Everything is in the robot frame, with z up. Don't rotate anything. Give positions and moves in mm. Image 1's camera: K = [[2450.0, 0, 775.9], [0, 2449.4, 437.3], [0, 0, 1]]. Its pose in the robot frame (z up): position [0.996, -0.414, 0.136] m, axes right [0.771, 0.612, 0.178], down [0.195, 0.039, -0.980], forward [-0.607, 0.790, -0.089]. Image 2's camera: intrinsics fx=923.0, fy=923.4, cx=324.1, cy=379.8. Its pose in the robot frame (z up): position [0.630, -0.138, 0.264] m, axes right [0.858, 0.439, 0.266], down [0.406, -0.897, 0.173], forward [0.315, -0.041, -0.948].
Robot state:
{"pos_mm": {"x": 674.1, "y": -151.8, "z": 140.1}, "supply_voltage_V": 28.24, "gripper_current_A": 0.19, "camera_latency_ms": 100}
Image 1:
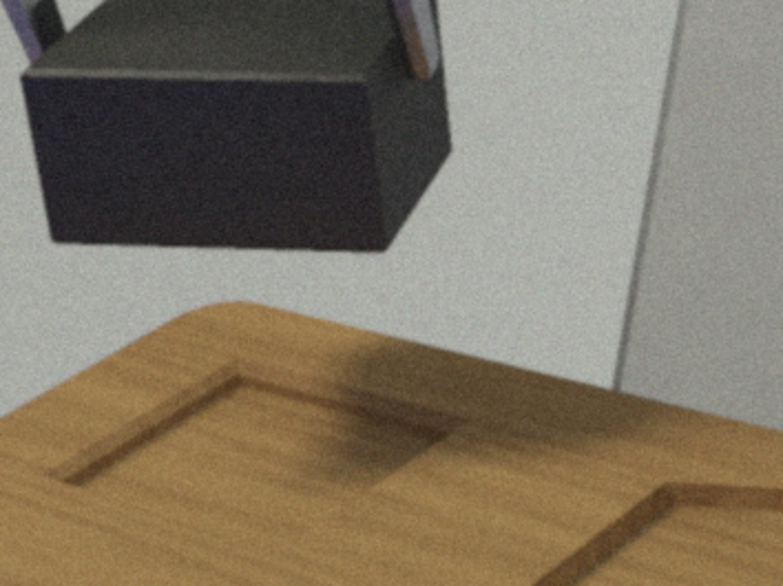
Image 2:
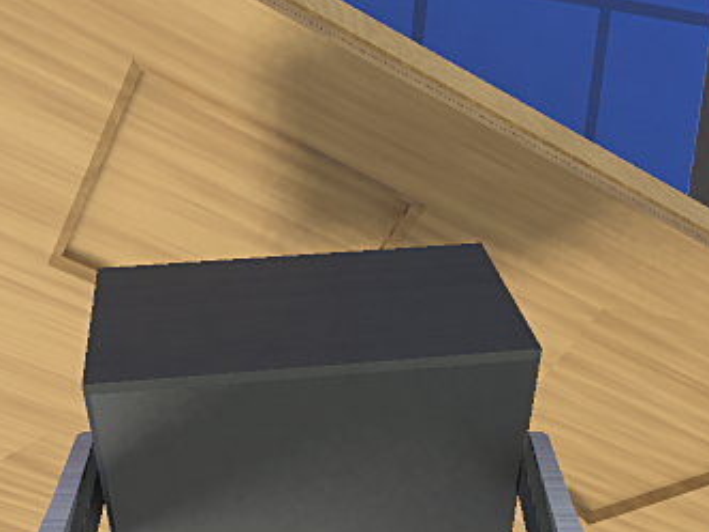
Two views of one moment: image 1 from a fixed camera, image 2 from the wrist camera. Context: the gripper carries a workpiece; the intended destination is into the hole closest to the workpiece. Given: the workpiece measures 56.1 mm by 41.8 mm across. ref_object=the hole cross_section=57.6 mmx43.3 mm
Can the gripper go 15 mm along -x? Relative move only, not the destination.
{"x": -15.0, "y": 0.0, "z": 0.0}
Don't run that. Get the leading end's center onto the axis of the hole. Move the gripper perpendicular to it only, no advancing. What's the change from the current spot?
{"x": -9.6, "y": -6.5, "z": -3.5}
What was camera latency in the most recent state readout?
100 ms
